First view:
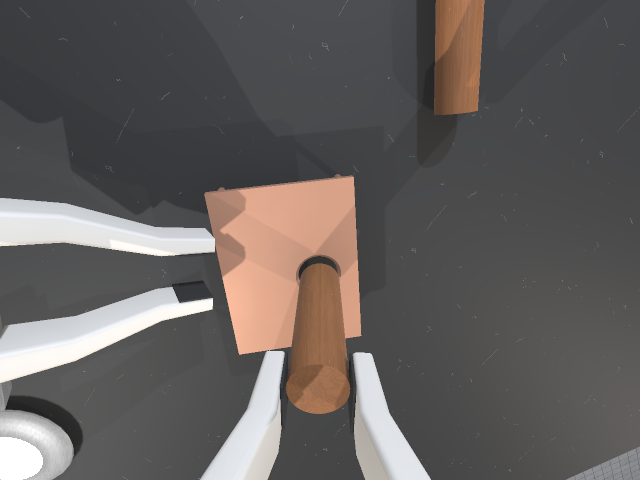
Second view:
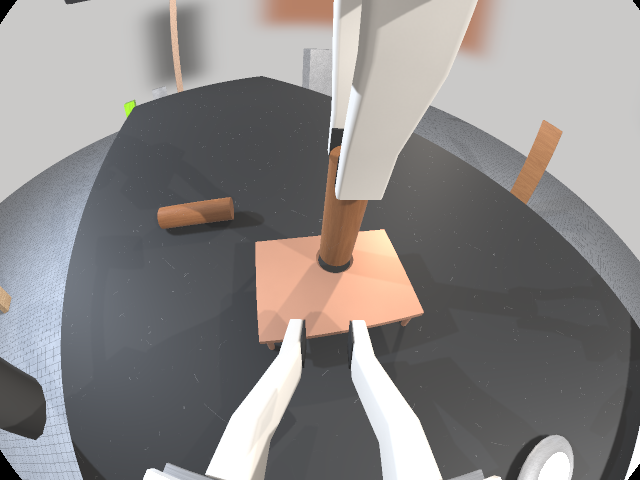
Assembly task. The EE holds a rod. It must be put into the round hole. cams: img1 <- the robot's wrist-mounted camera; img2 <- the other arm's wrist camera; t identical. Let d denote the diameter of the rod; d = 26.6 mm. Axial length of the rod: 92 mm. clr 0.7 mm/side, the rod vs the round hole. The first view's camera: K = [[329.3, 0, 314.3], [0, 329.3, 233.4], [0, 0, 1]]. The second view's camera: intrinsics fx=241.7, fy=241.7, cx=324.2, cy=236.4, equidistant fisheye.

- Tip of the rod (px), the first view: [319, 281]
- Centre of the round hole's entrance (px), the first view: [318, 275]
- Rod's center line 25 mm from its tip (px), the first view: [319, 301]
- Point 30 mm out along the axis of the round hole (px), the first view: [324, 298]
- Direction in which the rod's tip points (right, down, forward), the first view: [0.02, -0.35, 0.94]
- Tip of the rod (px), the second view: [335, 252]
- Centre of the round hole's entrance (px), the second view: [334, 258]
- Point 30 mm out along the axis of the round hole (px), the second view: [338, 232]
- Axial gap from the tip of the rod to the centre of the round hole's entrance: 0.81 cm
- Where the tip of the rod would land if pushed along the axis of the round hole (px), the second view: [334, 258]
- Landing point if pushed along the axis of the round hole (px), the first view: [318, 275]

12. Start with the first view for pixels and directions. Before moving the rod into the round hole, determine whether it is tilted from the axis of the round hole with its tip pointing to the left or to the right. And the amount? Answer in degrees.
8° right

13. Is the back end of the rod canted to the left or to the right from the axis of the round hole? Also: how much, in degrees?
8° left

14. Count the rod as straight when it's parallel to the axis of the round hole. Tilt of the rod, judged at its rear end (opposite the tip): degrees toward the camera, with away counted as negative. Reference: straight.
2°

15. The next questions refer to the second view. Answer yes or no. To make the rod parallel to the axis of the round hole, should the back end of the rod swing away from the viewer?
Yes

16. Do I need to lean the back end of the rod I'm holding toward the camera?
No.
